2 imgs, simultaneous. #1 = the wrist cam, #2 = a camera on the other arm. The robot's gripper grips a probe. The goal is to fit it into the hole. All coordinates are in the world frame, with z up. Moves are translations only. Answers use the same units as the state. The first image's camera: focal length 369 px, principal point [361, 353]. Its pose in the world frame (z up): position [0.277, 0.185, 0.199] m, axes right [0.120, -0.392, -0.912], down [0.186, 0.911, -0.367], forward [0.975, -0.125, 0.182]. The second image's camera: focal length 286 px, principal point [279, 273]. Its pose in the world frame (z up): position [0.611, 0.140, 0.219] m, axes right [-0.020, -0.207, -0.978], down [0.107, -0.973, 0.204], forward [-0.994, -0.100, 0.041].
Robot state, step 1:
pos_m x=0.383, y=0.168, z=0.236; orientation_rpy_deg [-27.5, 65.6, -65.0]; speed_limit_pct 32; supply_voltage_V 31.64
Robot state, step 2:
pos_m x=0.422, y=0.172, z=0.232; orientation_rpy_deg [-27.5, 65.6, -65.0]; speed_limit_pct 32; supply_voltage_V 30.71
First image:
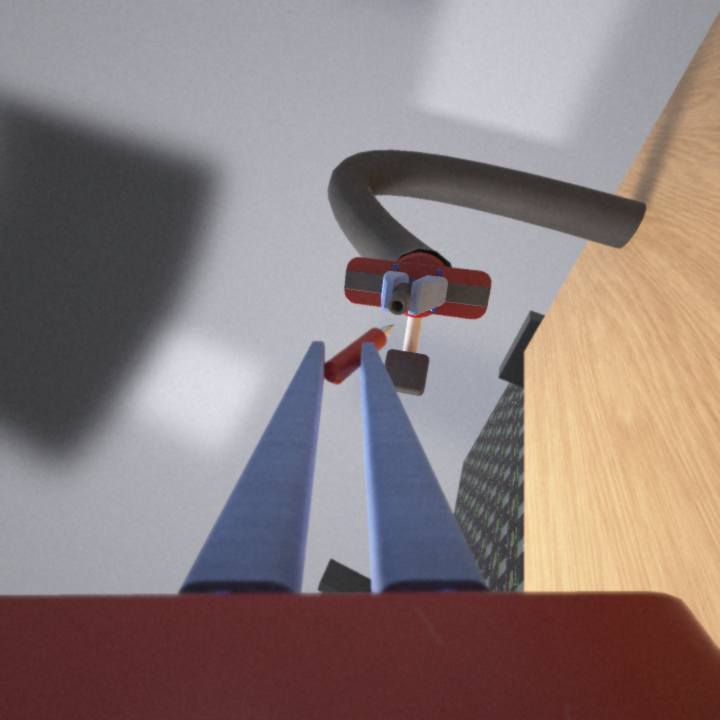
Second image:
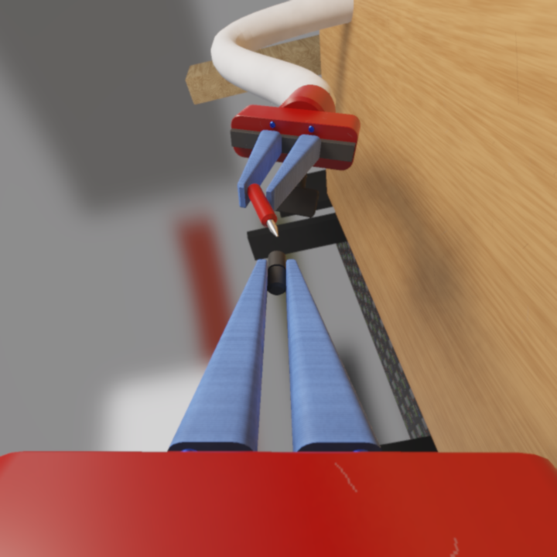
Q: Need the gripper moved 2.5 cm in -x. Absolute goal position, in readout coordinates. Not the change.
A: x=0.397, y=0.172, z=0.232
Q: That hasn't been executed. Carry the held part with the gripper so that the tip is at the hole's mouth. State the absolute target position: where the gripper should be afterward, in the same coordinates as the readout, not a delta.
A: x=0.428, y=0.161, z=0.234
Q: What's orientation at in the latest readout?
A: [-27.5, 65.6, -65.0]
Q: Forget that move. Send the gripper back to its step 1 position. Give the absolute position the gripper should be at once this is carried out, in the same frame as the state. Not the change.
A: x=0.383, y=0.168, z=0.236
